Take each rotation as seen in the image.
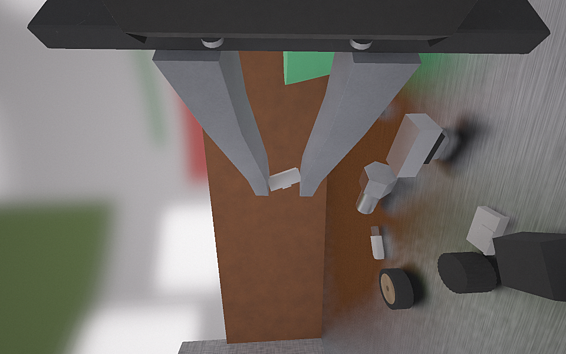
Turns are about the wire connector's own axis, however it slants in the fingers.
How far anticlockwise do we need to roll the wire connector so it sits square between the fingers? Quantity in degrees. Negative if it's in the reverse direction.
-20
